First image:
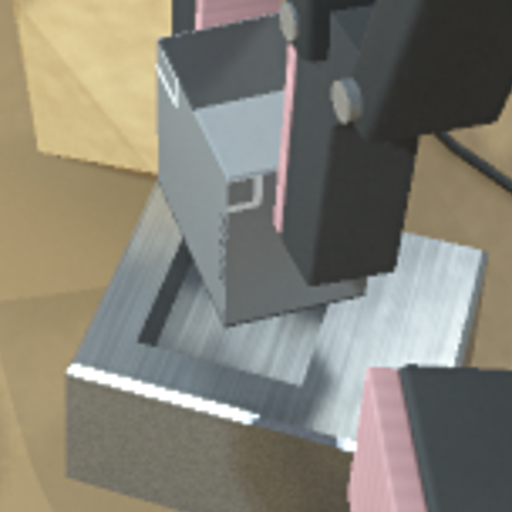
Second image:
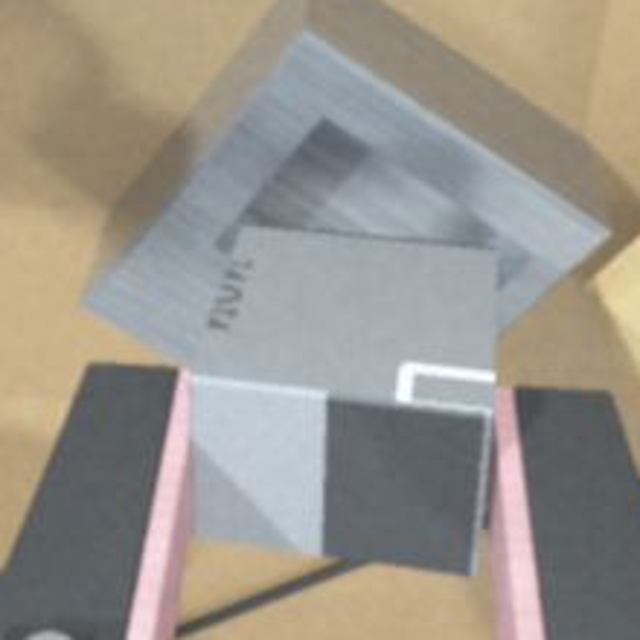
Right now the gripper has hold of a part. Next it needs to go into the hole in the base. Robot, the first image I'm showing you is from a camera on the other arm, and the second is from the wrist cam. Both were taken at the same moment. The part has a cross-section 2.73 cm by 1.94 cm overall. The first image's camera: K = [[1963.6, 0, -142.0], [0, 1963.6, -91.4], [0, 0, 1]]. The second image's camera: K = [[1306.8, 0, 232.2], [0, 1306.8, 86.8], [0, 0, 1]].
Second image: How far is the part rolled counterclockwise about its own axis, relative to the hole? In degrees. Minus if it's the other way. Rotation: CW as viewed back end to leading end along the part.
35
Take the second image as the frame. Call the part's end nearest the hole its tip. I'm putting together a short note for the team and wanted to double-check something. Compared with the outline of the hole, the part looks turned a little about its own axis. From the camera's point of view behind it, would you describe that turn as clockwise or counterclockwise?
Counterclockwise
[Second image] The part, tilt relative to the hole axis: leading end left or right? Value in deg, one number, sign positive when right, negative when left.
5
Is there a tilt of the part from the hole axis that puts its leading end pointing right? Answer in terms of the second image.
Yes
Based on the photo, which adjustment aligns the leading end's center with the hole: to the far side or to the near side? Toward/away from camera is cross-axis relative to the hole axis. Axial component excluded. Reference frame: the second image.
Near side
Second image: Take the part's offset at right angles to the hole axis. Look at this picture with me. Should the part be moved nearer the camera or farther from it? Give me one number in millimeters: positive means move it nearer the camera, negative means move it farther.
+0.9 mm
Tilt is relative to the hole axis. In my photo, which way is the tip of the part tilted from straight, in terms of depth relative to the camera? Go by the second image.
Away from the camera
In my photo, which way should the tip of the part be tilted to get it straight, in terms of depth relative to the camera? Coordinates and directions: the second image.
Toward the camera
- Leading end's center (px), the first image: (257, 239)
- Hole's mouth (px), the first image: (246, 289)
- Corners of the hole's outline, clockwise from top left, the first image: (197, 203), (350, 239), (301, 386), (136, 342)
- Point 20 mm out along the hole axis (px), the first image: (254, 178)
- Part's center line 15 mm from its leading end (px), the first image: (260, 161)
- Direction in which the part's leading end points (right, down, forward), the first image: [0.10, 0.78, 0.61]
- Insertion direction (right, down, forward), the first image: [0.05, 0.85, 0.53]
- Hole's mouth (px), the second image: (371, 250)
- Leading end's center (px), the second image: (365, 307)
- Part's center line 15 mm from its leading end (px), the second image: (350, 392)
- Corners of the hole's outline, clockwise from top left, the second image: (323, 116), (536, 255), (415, 371), (211, 246)
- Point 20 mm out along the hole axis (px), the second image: (369, 364)
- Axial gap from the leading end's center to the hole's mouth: 9.6 mm
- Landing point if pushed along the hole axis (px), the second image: (366, 256)
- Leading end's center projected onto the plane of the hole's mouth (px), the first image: (253, 291)
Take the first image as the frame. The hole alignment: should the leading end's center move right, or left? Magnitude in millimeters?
1.0 mm left
